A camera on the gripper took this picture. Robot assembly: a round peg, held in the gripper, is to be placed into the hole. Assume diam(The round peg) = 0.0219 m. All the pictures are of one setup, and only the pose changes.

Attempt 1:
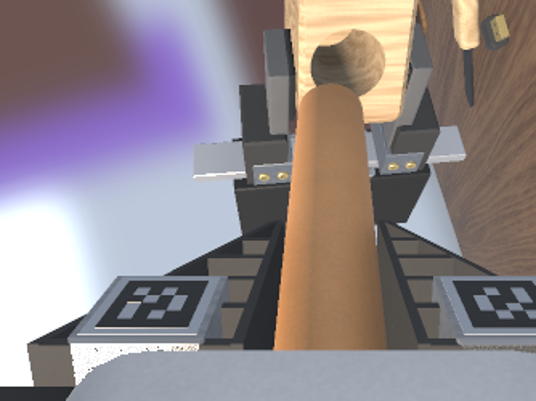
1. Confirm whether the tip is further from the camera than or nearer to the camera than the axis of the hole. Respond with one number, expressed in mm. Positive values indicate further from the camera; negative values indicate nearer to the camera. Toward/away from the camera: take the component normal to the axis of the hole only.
10.9

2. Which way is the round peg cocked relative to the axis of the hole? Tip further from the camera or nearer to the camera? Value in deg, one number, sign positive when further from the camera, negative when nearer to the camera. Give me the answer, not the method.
4

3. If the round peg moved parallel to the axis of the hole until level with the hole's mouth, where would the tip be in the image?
(328, 103)

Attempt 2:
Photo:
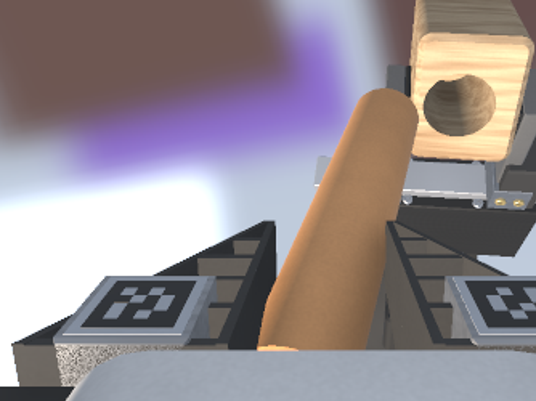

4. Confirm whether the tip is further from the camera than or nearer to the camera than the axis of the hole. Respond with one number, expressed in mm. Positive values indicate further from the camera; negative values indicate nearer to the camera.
-6.8

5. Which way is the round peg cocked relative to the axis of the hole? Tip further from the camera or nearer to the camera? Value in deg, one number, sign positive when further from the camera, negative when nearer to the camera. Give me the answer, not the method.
2

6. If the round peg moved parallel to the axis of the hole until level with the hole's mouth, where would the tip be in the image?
(387, 95)

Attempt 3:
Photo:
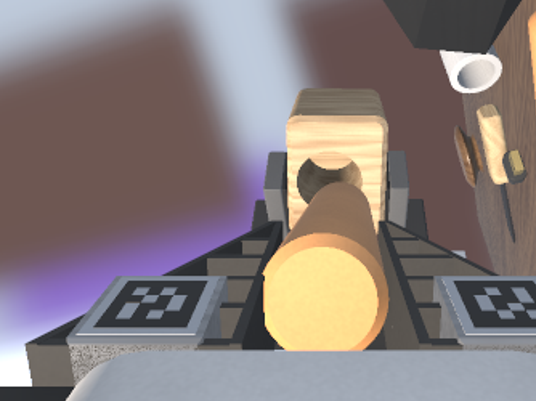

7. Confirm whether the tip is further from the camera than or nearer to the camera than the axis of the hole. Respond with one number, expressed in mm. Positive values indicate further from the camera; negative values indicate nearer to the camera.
4.8

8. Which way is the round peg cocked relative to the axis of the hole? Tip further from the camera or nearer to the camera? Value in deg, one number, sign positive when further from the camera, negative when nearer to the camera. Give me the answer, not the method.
18

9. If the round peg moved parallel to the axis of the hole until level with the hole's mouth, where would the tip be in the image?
(340, 194)

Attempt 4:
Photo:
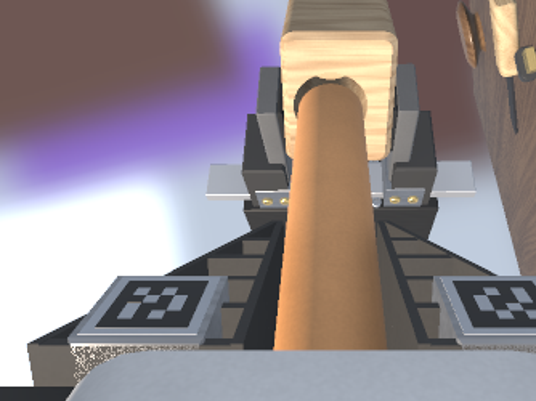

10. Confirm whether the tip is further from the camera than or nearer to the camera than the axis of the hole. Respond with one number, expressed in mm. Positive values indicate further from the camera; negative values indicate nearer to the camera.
0.0

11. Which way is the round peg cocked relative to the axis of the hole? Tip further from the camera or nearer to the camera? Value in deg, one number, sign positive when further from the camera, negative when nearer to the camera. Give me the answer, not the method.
0

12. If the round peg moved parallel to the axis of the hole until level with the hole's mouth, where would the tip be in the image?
(330, 106)

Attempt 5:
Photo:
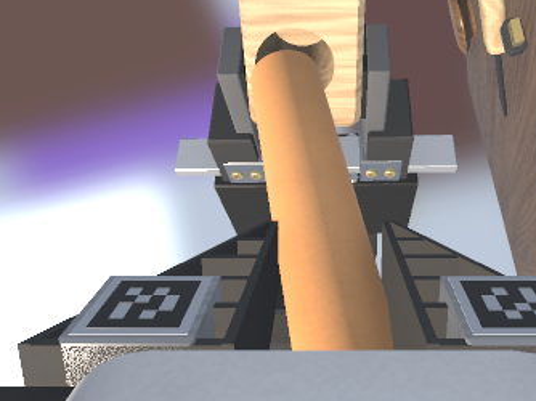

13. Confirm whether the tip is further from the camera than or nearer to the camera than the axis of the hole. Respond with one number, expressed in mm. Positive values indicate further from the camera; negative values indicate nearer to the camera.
2.4

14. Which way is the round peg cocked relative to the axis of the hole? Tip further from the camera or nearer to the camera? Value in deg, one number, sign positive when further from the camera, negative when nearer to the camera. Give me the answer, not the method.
-11

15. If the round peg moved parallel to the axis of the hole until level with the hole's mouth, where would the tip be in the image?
(284, 70)

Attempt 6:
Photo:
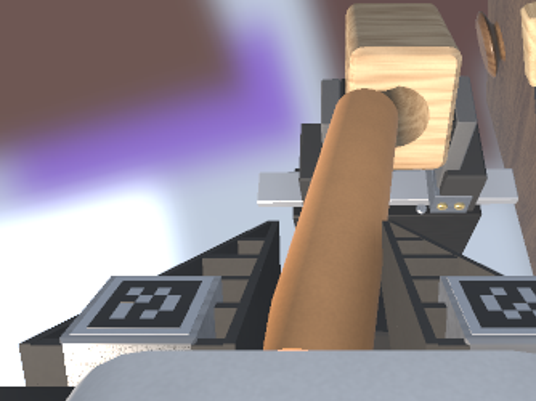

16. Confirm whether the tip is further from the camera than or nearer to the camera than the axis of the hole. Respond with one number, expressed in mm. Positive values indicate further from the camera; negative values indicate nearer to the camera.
-8.2

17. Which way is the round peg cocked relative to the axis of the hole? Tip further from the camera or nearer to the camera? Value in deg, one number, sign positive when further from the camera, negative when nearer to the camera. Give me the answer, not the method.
2

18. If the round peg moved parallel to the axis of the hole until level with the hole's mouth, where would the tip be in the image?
(365, 102)
